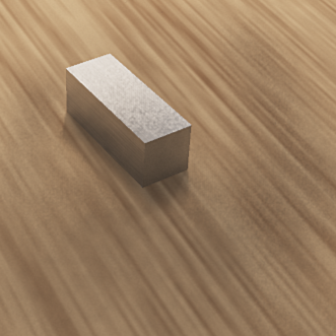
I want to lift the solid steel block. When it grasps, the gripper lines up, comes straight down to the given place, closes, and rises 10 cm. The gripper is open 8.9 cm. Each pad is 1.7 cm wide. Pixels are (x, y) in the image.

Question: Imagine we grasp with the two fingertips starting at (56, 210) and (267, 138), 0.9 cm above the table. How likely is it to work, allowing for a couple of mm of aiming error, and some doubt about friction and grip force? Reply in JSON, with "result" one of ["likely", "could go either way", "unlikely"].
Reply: {"result": "could go either way"}
